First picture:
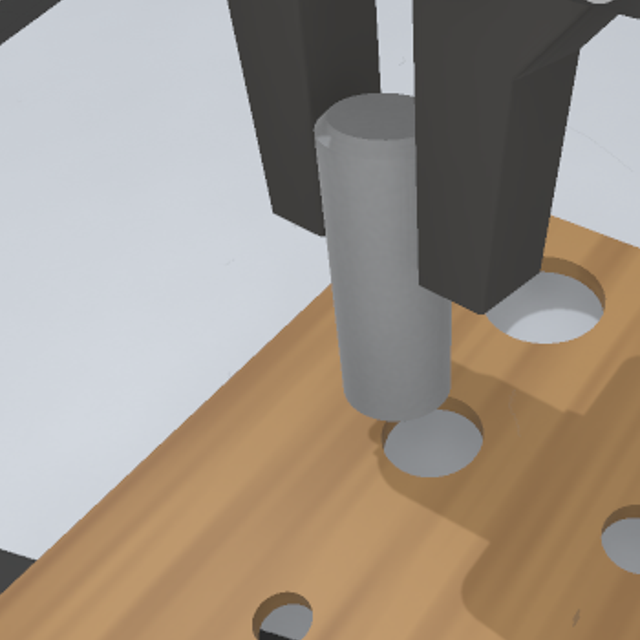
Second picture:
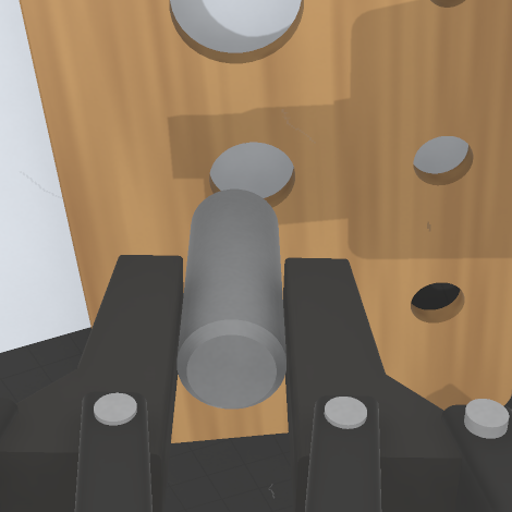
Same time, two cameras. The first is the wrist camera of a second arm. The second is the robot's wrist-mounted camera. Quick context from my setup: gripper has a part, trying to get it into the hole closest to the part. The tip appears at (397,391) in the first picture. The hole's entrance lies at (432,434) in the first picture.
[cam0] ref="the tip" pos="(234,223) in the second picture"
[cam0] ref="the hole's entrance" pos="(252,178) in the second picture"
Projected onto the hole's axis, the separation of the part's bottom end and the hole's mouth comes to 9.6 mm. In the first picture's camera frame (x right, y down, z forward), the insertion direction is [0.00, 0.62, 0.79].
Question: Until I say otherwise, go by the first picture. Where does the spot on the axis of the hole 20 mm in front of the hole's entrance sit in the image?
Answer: (422,339)

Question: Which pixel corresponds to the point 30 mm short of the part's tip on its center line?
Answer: (387,189)

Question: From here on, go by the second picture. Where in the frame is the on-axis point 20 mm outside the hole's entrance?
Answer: (259,253)

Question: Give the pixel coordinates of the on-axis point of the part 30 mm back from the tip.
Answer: (232,333)

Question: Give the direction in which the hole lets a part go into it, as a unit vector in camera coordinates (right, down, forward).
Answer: [-0.06, -0.53, 0.84]

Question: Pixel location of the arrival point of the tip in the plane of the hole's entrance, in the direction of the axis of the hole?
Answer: (232,189)

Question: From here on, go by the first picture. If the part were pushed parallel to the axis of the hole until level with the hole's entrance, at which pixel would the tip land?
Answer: (404,433)

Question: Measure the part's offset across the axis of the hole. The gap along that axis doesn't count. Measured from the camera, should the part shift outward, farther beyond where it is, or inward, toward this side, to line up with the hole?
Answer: Inward

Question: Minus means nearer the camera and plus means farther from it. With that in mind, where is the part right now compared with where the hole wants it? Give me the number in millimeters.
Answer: +0.8 mm

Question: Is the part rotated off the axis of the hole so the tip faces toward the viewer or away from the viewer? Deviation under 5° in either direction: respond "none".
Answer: Toward

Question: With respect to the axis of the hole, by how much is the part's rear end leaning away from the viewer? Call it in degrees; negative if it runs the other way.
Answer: 8

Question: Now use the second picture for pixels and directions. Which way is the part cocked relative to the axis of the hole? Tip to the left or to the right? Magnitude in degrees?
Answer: Right, 2°

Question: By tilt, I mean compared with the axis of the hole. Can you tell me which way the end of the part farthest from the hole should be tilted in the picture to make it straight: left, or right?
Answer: Right

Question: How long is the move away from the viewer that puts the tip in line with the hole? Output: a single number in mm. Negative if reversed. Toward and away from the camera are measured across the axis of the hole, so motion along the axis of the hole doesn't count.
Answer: -2.0

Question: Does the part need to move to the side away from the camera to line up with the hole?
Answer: No
